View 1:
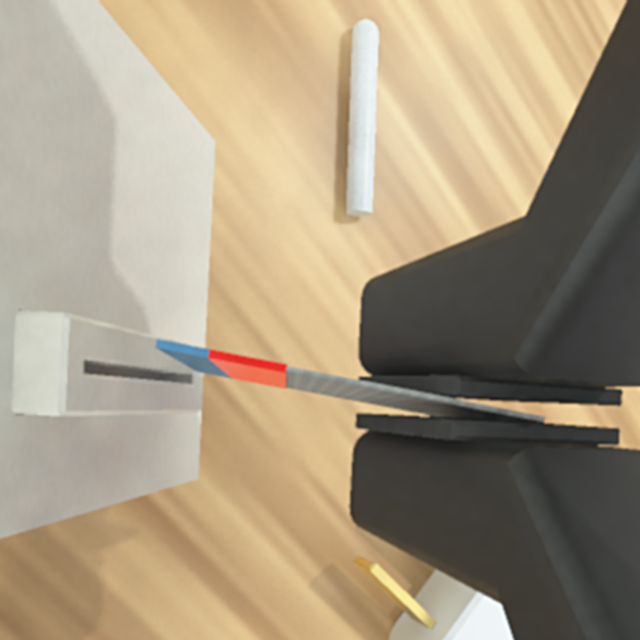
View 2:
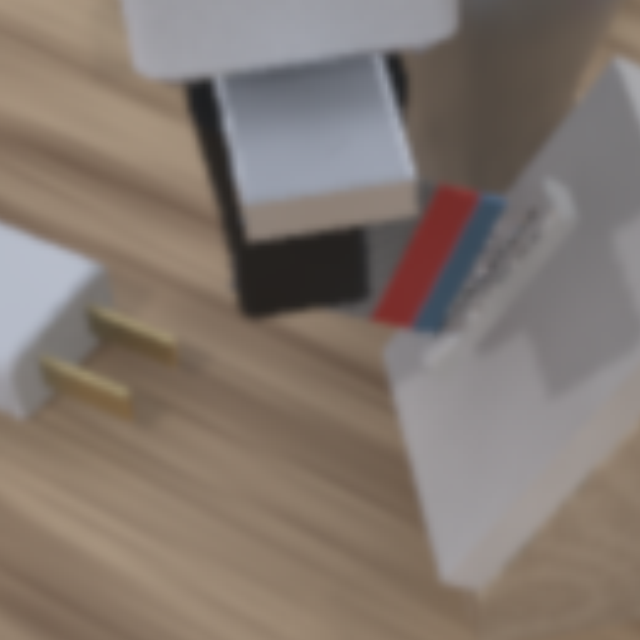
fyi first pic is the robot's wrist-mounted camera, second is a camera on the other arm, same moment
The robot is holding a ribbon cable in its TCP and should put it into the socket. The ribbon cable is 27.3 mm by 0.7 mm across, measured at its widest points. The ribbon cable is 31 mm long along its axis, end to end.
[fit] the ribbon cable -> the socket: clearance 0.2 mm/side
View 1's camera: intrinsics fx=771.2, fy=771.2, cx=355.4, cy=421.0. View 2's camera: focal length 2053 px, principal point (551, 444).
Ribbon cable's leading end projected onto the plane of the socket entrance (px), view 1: (144, 356)

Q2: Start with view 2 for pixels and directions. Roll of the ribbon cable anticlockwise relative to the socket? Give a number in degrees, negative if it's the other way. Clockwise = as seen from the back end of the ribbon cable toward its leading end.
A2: -3

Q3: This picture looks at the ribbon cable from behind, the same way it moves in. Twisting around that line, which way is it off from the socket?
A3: Clockwise.
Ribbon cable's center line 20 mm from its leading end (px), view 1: (389, 399)
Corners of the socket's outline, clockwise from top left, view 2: (534, 208), (536, 213), (432, 342), (430, 336)

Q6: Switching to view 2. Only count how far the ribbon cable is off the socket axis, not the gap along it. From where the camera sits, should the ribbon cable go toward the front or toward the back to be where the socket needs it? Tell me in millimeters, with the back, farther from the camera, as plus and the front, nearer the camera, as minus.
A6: +2.3 mm
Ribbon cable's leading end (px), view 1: (180, 358)
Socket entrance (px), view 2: (481, 276)
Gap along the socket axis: 3.5 mm
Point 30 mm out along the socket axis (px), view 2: (297, 220)
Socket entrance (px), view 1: (150, 374)

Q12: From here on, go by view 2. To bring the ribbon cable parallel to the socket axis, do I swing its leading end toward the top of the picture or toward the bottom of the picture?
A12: Down

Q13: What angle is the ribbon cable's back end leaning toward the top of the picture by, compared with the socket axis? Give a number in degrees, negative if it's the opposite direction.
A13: -4
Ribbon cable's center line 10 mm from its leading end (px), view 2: (403, 254)
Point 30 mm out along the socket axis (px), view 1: (465, 391)

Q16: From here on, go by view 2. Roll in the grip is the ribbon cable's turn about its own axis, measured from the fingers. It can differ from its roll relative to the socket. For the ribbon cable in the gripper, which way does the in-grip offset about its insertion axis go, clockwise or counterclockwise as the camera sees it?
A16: clockwise

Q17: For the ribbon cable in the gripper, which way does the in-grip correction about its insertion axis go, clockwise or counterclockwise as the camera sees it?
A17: counterclockwise
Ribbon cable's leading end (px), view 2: (470, 270)
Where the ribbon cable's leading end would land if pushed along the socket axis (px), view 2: (490, 276)
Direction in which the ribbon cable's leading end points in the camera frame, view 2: [0.91, 0.19, 0.36]

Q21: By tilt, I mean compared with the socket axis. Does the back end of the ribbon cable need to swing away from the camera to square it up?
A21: No

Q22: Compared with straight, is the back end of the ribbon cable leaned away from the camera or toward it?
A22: Away from the camera
